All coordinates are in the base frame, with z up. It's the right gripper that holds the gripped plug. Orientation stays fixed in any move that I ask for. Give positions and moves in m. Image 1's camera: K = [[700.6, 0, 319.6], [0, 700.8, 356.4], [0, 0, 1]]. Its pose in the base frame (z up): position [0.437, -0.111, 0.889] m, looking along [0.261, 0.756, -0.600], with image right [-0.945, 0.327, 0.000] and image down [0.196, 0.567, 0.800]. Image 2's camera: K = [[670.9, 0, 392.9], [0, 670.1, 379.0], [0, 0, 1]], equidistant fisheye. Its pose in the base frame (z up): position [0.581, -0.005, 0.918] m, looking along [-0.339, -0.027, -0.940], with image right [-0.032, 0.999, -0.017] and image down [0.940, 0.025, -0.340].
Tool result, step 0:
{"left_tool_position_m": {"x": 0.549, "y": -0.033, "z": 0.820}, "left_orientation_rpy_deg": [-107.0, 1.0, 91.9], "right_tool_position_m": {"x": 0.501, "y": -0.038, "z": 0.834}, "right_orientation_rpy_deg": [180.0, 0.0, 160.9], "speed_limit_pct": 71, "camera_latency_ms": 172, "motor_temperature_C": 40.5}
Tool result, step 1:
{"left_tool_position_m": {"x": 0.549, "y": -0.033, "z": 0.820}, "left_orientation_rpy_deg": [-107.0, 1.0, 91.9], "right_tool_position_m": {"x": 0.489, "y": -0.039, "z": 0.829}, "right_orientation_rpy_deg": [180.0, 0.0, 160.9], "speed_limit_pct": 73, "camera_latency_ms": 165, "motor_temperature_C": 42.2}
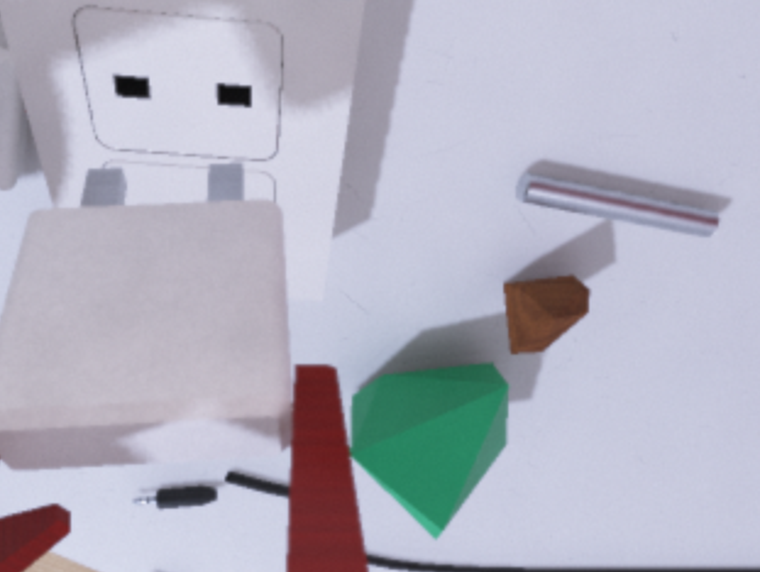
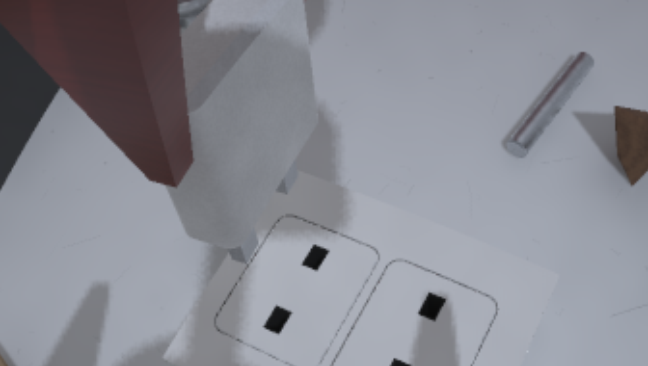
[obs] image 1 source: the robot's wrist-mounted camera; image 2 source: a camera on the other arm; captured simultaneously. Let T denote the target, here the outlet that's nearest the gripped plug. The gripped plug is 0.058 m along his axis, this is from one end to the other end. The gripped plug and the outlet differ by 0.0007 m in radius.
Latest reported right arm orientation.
[180.0, 0.0, 160.9]
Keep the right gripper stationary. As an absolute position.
{"x": 0.489, "y": -0.039, "z": 0.829}
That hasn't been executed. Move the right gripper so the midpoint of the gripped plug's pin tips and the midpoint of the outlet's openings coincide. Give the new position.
{"x": 0.492, "y": -0.036, "z": 0.797}
